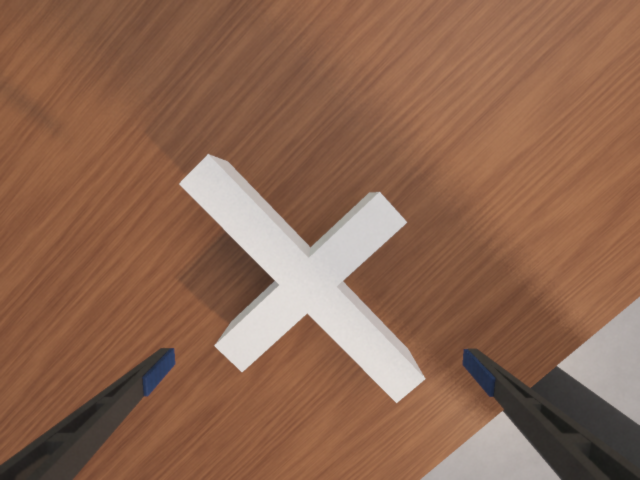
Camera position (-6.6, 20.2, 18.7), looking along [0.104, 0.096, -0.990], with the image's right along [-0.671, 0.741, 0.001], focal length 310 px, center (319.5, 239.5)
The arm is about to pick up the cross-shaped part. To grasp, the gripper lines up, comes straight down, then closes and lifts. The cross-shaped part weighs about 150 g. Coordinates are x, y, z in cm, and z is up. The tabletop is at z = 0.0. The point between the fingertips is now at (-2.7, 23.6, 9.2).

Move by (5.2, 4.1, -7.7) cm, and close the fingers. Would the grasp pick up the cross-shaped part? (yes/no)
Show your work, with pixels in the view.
Open fingertips: (233, 394) and (389, 394)
Their height above the table: 1.5 cm
Way in: clear.
Between the pads: nothing. They close 0.4 cm to the side of it.
Answer: no

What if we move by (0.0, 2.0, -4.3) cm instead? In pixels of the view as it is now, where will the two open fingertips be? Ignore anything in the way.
(250, 335) and (449, 335)

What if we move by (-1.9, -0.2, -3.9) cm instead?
(238, 278) and (450, 278)

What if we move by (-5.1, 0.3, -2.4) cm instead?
(292, 239) and (534, 239)

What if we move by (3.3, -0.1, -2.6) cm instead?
(154, 376) and (377, 377)

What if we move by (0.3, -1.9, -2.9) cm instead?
(167, 298) and (393, 298)

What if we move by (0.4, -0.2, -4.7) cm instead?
(212, 309) and (408, 309)

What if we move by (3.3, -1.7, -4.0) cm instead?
(140, 338) and (344, 338)

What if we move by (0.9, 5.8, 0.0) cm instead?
(288, 479) and (558, 479)
